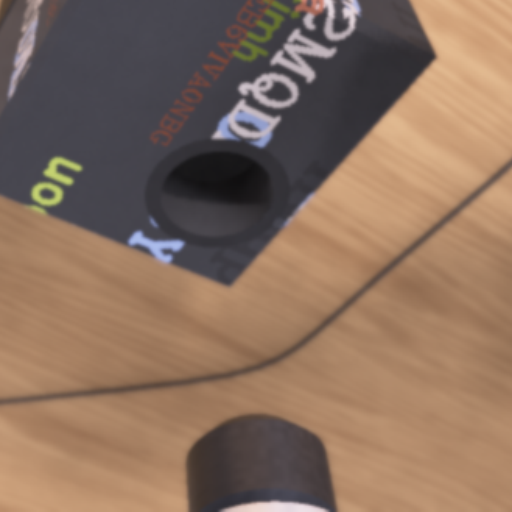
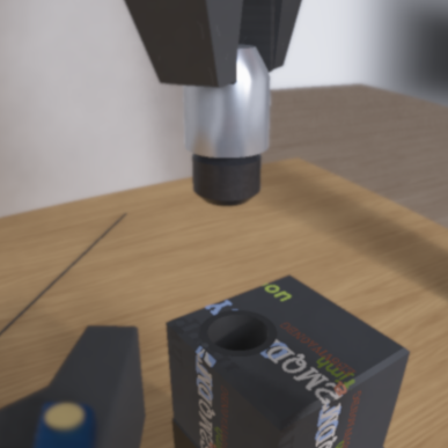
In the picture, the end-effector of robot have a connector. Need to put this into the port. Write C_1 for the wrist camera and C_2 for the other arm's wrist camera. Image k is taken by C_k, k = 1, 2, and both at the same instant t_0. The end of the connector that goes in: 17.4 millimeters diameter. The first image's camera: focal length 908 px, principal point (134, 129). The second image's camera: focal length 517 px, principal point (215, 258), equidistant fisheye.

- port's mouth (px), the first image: (217, 195)
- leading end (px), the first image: (253, 442)
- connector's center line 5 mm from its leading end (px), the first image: (258, 479)
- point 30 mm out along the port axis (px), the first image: (233, 344)
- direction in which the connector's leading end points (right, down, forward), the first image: [0.00, -0.61, 0.79]
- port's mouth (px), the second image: (238, 332)
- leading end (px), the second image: (226, 197)
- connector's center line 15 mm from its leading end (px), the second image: (226, 141)
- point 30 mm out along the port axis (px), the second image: (239, 241)
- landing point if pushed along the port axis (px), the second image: (226, 332)
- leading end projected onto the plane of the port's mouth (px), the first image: (226, 210)

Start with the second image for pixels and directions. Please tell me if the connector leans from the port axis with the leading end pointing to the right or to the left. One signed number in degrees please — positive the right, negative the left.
0
